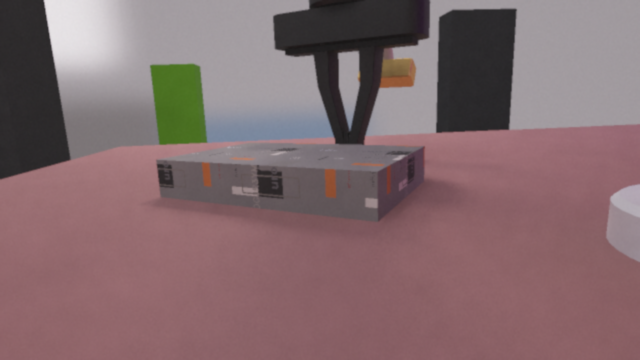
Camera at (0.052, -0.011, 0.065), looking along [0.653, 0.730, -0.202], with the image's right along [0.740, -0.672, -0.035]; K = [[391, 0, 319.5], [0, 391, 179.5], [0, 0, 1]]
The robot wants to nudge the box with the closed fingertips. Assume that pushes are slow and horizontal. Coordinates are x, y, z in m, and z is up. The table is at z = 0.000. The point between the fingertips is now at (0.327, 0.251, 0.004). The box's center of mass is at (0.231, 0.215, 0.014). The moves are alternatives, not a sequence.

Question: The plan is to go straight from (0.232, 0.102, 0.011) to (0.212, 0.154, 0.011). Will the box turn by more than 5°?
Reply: Yes.

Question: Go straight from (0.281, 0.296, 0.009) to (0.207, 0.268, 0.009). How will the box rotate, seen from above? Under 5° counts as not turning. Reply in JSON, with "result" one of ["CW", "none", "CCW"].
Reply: {"result": "CCW"}

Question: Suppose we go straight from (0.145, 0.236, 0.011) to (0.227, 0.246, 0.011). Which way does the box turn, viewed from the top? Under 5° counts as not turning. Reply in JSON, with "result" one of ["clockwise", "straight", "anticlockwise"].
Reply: {"result": "clockwise"}

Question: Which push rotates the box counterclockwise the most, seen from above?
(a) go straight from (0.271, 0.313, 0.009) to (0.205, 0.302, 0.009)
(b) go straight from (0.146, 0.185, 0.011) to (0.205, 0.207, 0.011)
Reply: (a)

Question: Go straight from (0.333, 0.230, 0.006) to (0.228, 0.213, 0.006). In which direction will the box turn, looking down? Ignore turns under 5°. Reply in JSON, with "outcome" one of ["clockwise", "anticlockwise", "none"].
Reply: {"outcome": "none"}

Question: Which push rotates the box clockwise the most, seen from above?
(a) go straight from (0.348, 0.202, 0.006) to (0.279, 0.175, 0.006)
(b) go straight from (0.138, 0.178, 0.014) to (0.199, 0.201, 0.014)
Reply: (a)

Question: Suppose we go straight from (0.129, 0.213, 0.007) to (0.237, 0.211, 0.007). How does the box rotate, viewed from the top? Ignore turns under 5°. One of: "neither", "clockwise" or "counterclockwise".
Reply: neither

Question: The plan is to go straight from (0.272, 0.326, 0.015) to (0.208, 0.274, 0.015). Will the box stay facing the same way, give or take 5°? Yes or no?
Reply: No

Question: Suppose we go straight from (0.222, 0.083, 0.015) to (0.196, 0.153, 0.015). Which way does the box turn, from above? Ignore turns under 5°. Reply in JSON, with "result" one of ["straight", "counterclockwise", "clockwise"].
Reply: {"result": "clockwise"}

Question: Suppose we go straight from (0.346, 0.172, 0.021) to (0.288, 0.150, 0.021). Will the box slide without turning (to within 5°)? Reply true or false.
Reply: false

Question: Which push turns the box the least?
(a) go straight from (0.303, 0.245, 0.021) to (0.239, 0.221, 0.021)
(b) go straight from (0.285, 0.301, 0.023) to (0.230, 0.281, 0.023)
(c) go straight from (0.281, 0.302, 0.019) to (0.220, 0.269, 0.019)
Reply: (a)

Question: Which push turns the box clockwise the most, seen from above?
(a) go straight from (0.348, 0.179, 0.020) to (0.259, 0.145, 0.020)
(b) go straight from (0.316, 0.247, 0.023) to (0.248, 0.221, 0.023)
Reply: (a)
